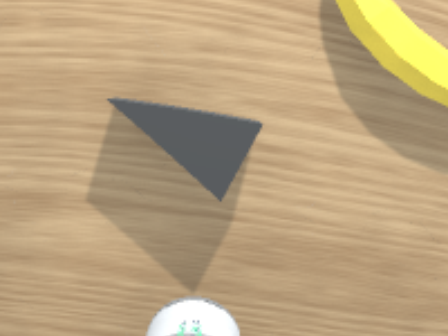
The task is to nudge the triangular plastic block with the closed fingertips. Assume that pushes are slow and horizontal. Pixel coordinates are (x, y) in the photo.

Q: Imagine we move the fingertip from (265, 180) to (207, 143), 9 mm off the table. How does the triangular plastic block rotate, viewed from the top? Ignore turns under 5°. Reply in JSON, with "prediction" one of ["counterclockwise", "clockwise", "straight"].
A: {"prediction": "straight"}
